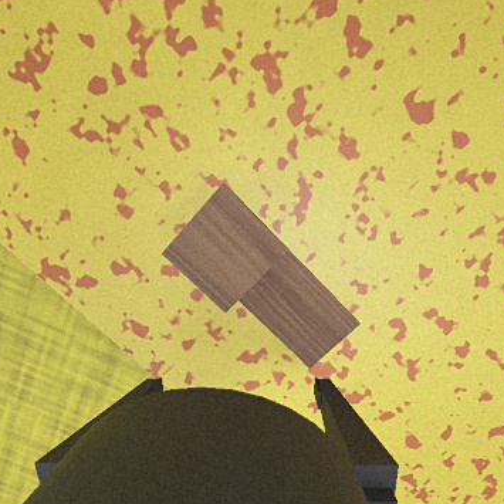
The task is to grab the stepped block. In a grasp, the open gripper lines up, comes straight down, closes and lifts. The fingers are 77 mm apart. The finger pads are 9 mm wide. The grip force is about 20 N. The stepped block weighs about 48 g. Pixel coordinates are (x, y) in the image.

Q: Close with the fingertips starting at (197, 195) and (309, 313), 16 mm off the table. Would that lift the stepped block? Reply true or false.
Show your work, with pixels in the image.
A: Way in: clear.
The fingers overlap it by 29 mm from their tips.
Width at the pads: 34 mm
Once gripped, the pads press on it head-on.
Weight: about 48 g
Center of mass: (252, 267), 14 mm horizontally from the middle of where it's gripped
The pads can hold that.
Answer: true
